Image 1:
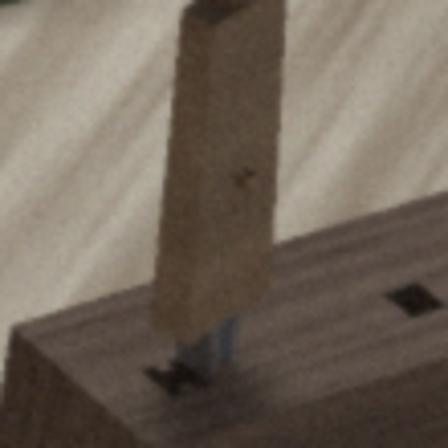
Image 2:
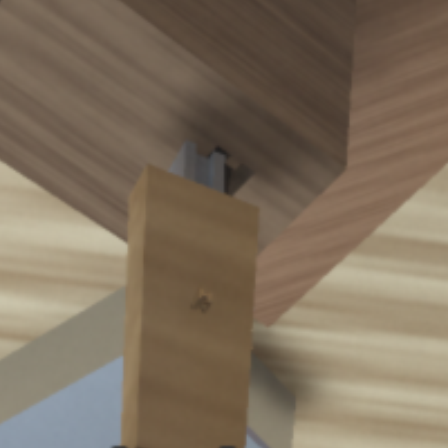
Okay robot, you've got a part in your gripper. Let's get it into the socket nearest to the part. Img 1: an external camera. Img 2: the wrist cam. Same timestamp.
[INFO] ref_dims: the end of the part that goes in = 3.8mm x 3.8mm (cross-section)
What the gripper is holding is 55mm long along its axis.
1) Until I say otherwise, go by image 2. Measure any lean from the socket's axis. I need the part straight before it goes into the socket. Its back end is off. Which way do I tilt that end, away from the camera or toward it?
Toward the camera.

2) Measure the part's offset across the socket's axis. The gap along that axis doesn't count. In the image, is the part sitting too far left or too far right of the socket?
Left

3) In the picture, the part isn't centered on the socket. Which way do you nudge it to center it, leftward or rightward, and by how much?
Rightward, 2.5 mm

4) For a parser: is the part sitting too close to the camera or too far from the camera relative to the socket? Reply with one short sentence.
It is too close to the camera.

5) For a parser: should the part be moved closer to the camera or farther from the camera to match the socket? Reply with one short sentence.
It should be moved farther from the camera.

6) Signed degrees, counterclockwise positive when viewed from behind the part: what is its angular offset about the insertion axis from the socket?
+11

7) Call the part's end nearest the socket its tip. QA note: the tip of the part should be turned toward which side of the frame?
Right

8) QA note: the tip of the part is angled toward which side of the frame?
Left
